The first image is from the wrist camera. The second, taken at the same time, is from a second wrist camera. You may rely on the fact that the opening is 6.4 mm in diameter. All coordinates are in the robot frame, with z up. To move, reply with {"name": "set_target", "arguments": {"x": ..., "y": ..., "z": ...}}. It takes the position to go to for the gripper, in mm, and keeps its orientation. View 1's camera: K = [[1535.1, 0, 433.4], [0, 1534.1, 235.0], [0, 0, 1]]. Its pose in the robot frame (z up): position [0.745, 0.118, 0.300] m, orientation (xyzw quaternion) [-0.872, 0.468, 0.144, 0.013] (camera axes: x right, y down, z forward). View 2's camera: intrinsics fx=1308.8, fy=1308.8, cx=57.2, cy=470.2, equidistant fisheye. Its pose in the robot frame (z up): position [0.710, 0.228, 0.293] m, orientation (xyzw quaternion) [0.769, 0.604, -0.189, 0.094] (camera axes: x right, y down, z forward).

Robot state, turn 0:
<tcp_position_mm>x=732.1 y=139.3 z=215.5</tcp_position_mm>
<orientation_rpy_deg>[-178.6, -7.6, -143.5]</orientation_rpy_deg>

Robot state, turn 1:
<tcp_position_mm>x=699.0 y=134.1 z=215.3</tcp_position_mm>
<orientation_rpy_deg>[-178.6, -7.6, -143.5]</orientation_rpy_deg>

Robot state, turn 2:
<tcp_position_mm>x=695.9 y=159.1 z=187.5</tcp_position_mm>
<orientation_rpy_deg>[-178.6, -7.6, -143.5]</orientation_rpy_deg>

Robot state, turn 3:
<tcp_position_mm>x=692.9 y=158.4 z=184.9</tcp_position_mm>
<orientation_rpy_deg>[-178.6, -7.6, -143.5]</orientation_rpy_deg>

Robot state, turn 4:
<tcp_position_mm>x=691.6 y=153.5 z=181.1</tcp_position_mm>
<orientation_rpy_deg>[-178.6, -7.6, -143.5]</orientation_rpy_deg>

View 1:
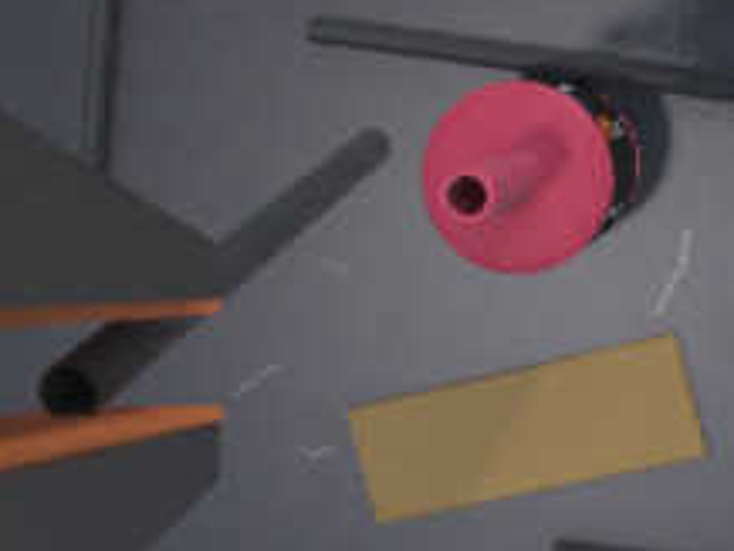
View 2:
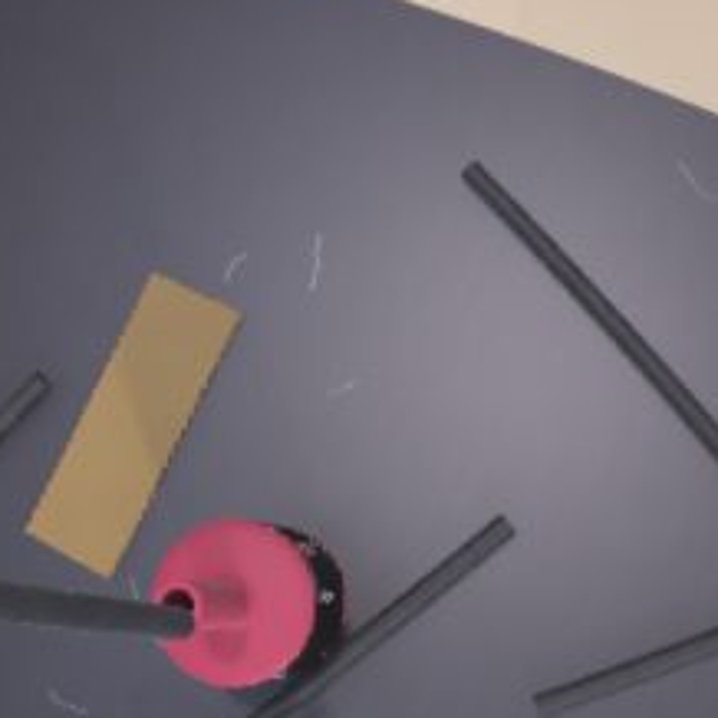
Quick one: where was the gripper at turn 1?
x=699.0 y=134.1 z=215.3

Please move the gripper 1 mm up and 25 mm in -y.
{"name": "set_target", "arguments": {"x": 691.6, "y": 128.5, "z": 182.1}}

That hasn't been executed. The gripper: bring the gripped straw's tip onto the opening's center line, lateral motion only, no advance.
{"name": "set_target", "arguments": {"x": 686.9, "y": 143.7, "z": 181.1}}
